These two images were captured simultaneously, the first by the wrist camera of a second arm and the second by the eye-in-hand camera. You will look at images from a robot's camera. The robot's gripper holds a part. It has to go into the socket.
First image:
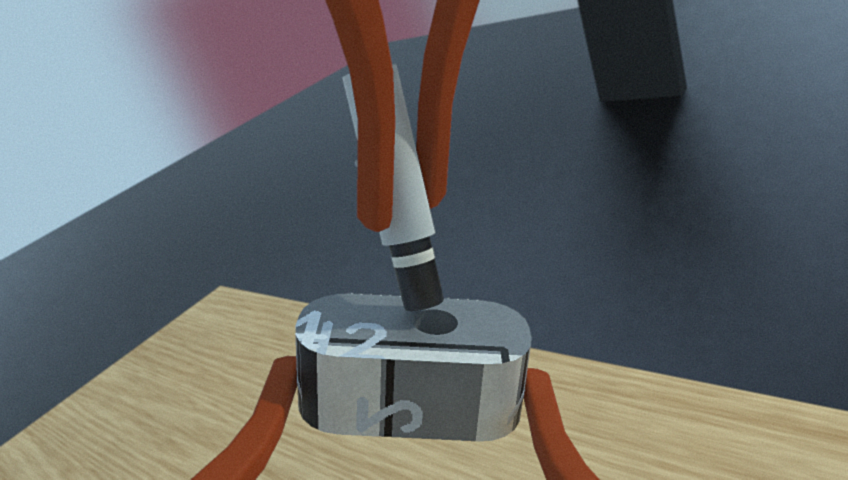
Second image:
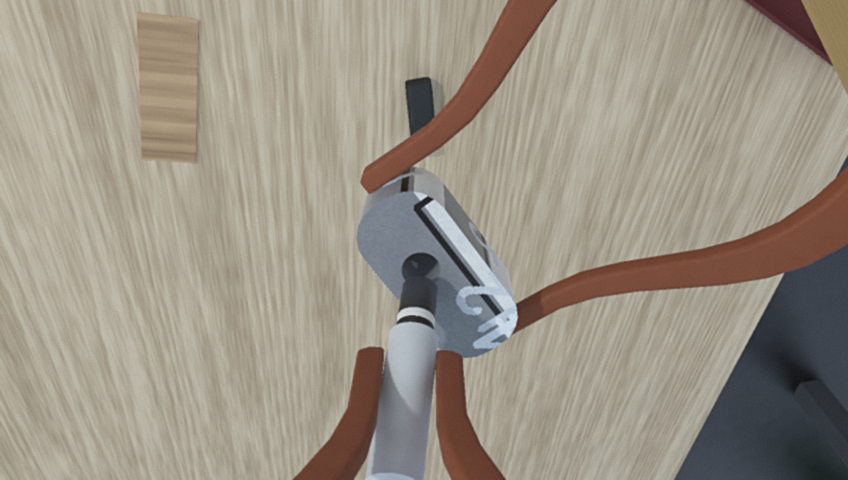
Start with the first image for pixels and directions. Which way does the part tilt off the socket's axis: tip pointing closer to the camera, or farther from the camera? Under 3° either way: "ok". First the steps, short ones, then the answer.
If it were straight, the part would be seen about 58° from end-on
It's seen about 77° from end-on
Its rear end leans 77 - 58 = 19° farther from the camera, so its tip points closer to the camera
Answer: closer
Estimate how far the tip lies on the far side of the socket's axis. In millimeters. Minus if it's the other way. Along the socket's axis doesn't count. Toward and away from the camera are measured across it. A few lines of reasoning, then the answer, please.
The first image: tip at (424, 304), socket at (435, 321)
The second image: tip at (420, 287), socket at (421, 270)
Let g be the gap along the axis, d the offset away from the first image's camera, and s the offset to the right in the first image
s ≈ -2.1 mm
In the first image it looks 2.7 mm out along the axis: 0.83 g + 0.55 d + 0.01 s = 2.7
In the second image it looks -0.1 mm across the axis (right is positive): -0.81 d - 0.59 s = -0.1
Solving: g = 2.2 mm, d = 1.7 mm
Answer: 1.7
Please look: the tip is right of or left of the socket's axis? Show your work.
Tip at (424, 304), socket at (435, 321)
Gap along the axis ≈ 2.2 mm
Pushed straight in, it lands at (423, 315)
Its miss has a component of 11.9 px left
Scale that way ≈ 5.8 px/mm
Offset = 11.9 / 5.8 = 2.1 mm
Answer: left
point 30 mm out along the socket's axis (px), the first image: (446, 156)
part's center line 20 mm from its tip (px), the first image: (397, 191)
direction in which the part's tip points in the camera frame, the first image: [0.22, 0.97, 0.13]
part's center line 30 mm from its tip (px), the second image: (401, 426)
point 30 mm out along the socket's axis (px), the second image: (418, 352)
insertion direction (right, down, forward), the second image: [0.01, -0.39, 0.92]
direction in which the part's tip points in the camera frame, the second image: [0.10, -0.73, 0.68]
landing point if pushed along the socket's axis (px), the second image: (420, 282)
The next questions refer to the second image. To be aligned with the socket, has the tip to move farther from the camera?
no
